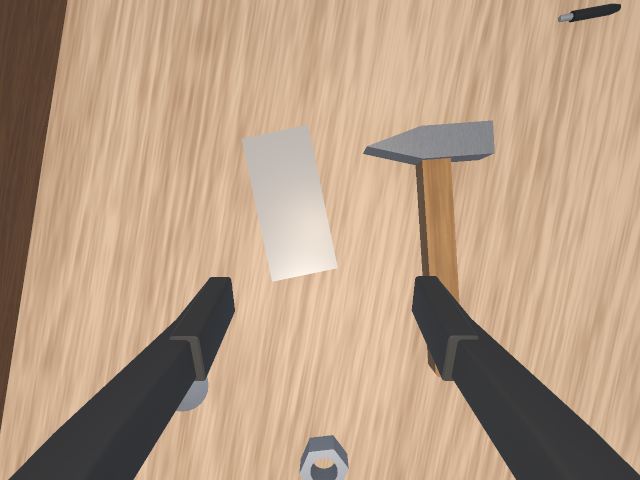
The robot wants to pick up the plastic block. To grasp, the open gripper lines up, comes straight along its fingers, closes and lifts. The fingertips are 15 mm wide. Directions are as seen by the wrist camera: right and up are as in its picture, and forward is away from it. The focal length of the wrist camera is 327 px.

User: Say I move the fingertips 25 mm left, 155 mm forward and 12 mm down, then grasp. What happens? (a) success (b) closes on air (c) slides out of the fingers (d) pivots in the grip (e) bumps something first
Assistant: c

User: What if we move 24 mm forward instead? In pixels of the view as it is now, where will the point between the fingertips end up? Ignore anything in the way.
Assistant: [322, 286]

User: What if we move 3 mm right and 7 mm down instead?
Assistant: [329, 309]

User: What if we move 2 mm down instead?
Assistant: [323, 300]

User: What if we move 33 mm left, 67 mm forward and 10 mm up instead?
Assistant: [269, 261]
